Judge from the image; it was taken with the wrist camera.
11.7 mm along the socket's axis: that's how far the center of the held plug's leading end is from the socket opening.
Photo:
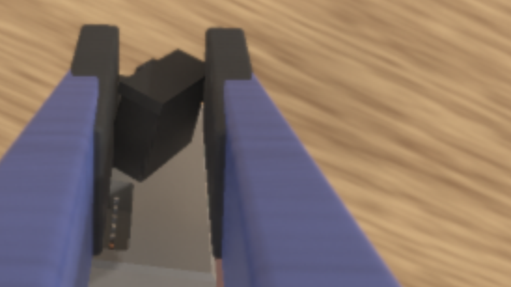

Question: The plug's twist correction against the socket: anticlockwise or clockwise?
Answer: The twist correction is anticlockwise.
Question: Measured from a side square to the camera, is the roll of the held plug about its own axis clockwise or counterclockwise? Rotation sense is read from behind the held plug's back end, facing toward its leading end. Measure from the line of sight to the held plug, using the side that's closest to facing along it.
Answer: Clockwise
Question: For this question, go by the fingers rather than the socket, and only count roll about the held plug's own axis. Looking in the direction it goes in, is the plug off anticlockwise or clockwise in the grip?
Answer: clockwise
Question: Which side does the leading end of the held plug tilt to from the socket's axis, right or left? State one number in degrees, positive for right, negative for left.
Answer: -7
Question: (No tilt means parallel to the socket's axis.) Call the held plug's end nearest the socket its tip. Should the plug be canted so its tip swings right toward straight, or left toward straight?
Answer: Right
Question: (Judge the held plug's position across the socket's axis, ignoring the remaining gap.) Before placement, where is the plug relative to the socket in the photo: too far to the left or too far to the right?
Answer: It's too far to the right.
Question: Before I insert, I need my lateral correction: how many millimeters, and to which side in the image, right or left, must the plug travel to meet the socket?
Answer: 5.5 mm, left
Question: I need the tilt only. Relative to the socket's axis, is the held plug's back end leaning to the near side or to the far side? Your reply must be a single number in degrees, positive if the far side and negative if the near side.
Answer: 0
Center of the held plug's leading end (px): (149, 151)
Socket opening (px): (108, 212)
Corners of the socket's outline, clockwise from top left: (89, 177), (134, 182), (129, 251), (78, 245)
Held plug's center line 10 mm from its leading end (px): (164, 98)
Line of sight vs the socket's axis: 55°
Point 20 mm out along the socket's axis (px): (122, 103)
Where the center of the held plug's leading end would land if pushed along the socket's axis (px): (140, 214)
